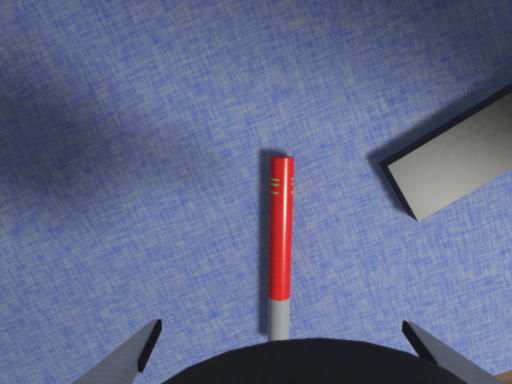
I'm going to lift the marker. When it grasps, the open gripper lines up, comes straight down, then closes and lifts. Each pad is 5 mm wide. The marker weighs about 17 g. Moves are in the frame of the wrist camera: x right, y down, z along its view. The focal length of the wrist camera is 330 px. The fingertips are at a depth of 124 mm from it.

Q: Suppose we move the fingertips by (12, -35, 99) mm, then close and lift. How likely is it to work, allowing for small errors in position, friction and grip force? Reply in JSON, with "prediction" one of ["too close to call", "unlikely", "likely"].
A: {"prediction": "too close to call"}
